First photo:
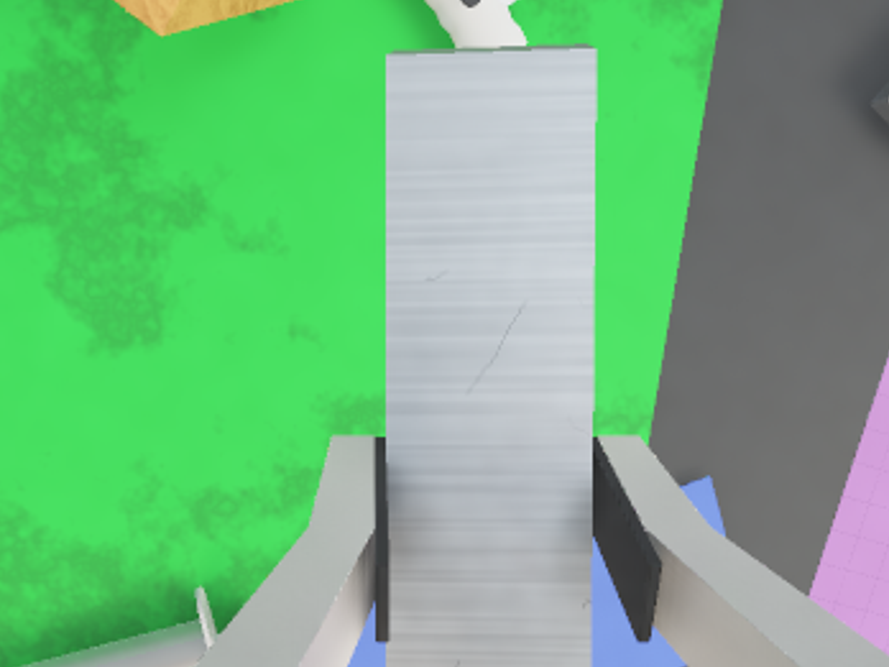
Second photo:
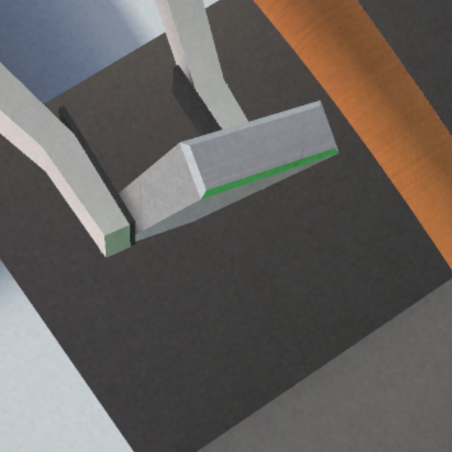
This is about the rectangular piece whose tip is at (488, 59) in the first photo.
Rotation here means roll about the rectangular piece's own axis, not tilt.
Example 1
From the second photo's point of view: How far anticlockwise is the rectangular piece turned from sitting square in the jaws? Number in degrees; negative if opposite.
-5
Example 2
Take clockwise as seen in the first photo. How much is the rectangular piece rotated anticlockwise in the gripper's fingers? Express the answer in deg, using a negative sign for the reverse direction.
5
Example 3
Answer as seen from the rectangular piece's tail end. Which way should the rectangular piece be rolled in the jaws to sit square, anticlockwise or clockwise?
Clockwise
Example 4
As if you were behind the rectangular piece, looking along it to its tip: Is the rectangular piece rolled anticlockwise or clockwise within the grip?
Anticlockwise
